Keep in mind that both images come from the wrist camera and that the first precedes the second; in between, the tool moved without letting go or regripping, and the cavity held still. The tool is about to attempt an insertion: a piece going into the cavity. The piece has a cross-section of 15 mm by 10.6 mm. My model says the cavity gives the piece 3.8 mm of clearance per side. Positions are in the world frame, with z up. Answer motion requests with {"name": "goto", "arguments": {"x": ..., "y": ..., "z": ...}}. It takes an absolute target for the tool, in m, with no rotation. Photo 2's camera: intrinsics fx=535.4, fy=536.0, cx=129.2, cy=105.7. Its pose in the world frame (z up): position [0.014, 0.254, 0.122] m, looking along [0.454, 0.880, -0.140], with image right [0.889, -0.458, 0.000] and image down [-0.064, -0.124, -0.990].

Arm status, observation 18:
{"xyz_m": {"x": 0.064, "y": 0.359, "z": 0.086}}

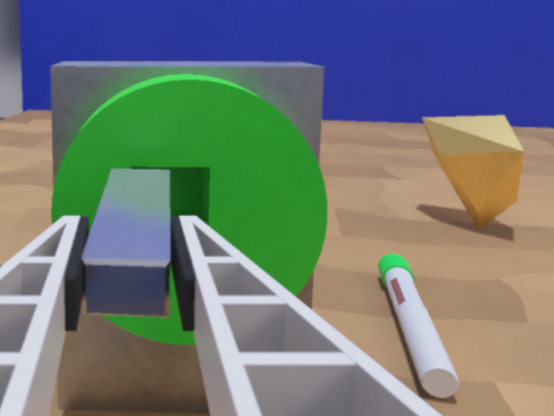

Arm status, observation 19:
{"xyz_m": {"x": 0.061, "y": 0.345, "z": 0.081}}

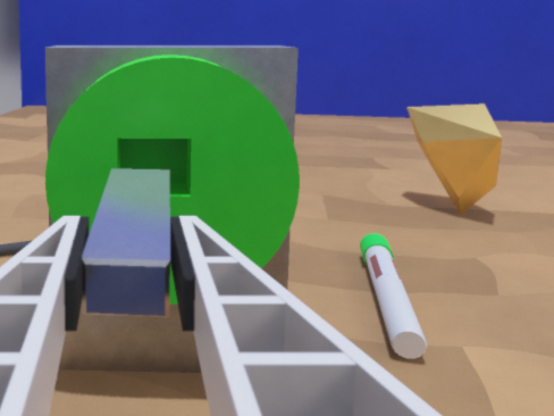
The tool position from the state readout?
{"x": 0.061, "y": 0.345, "z": 0.081}
